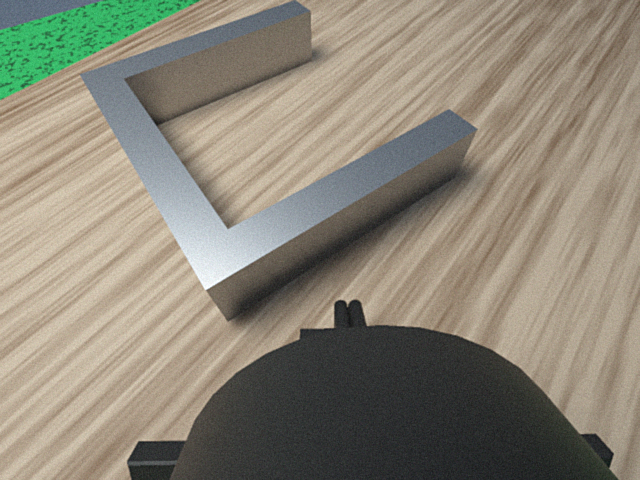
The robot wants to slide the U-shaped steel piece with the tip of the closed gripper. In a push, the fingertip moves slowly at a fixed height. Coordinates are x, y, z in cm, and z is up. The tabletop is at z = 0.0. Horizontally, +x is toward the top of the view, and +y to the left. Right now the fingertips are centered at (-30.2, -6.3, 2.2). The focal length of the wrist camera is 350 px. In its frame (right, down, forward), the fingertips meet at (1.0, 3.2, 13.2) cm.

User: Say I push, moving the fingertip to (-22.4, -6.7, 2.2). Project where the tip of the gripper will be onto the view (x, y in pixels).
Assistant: (350, 171)

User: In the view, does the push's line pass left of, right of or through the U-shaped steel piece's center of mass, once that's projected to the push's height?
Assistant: Right of it

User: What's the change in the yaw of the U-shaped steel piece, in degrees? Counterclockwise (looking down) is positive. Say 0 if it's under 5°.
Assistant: 13

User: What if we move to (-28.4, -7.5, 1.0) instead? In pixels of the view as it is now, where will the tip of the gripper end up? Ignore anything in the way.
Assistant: (373, 293)

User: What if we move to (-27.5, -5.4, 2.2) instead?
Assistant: (324, 261)
